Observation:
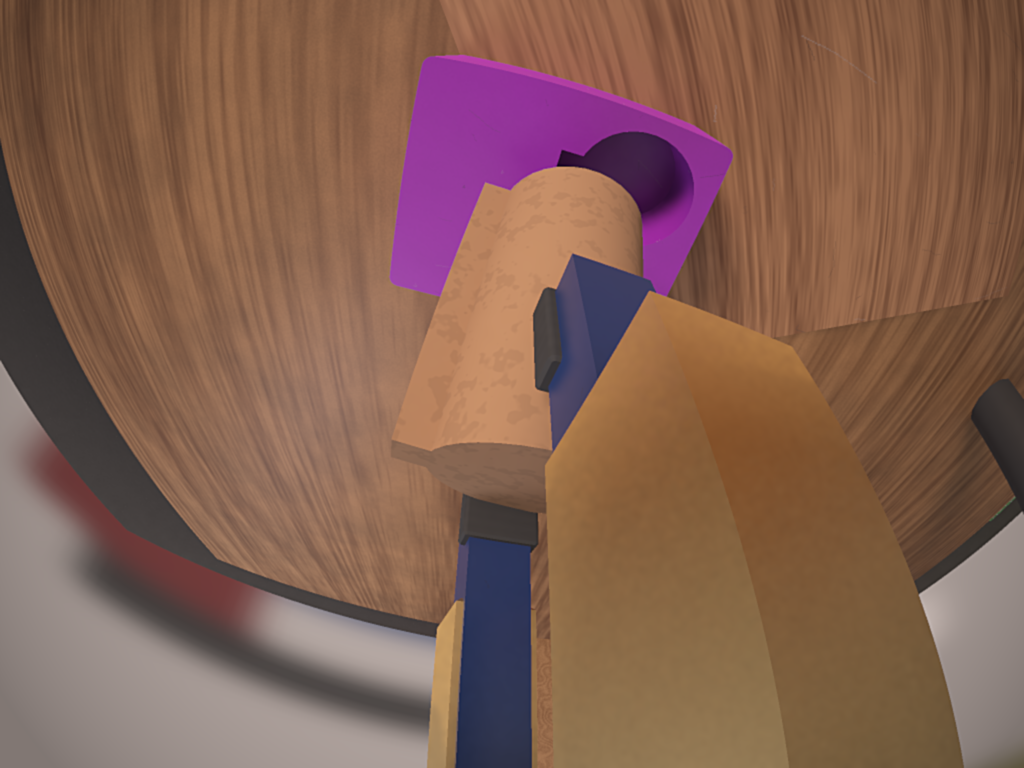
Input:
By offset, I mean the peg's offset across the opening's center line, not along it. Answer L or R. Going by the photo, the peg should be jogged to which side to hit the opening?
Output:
R
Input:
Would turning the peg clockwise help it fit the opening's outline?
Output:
No.
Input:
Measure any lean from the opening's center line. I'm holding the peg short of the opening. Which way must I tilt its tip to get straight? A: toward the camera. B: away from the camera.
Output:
B
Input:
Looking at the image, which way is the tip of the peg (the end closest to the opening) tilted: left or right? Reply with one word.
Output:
right
